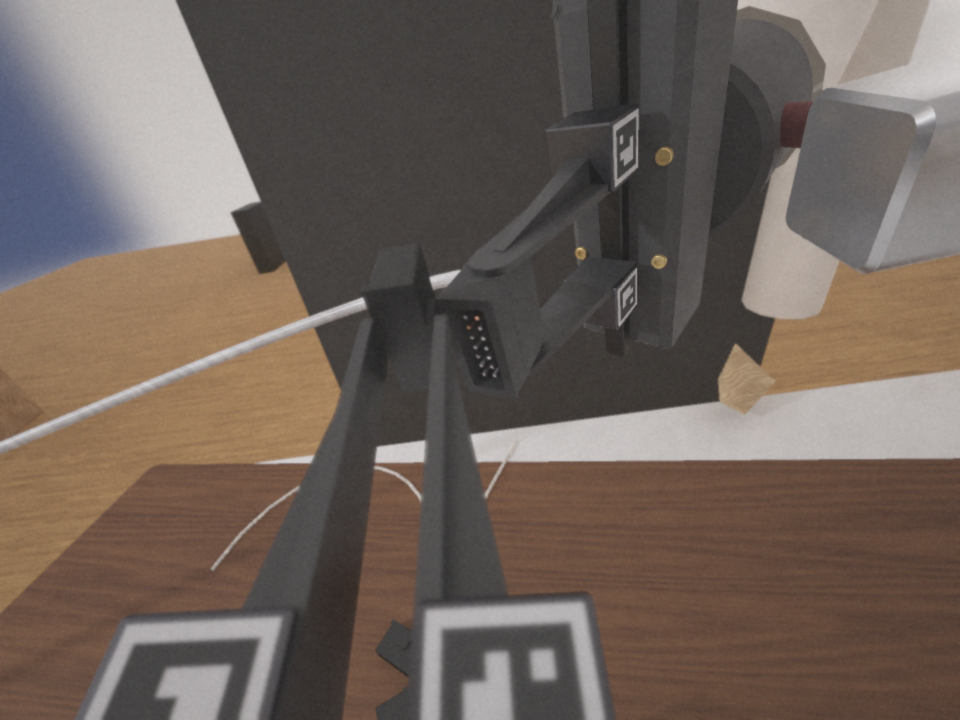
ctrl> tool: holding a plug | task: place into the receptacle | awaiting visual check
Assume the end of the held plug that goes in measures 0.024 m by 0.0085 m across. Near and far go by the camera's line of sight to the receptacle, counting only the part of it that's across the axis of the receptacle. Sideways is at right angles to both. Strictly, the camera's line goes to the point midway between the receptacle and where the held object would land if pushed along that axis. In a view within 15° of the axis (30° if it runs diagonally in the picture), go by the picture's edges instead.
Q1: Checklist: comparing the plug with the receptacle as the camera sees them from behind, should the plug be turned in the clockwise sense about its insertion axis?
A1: No

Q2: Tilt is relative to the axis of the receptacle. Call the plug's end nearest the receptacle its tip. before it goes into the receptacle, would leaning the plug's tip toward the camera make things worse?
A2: no

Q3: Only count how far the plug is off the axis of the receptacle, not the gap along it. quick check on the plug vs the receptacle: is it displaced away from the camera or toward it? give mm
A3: toward the camera, 5.3 mm

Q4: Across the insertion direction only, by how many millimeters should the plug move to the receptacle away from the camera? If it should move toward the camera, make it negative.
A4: +5.3 mm

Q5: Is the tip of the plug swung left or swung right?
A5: It's swung left.

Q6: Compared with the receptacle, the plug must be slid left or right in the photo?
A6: Right

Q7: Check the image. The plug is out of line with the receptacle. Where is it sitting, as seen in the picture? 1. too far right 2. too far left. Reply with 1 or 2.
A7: 2

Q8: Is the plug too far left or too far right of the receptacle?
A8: left

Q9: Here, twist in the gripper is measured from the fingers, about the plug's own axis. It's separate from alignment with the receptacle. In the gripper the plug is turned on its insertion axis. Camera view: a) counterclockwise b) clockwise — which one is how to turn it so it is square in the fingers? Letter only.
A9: b

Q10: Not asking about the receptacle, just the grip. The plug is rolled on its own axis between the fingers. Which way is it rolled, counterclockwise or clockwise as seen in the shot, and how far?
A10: Counterclockwise, 6°

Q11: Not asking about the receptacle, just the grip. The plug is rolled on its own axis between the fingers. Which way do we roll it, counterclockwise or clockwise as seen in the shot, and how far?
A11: Clockwise, 6°
